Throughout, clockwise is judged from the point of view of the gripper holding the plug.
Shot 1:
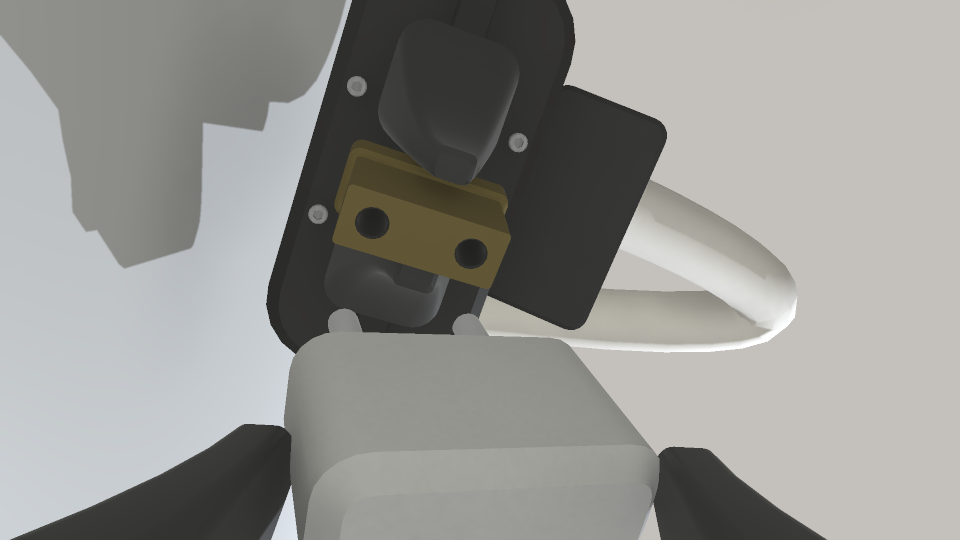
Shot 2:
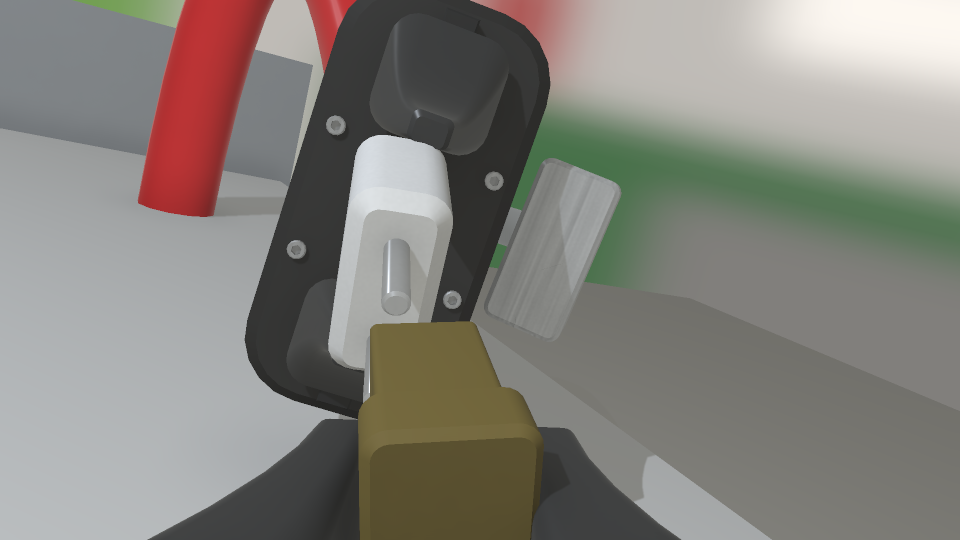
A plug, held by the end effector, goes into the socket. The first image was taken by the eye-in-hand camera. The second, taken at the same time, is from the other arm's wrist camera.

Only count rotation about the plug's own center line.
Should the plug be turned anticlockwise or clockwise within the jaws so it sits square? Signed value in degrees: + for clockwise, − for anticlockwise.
-10

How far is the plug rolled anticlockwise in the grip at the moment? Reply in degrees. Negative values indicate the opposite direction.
-10
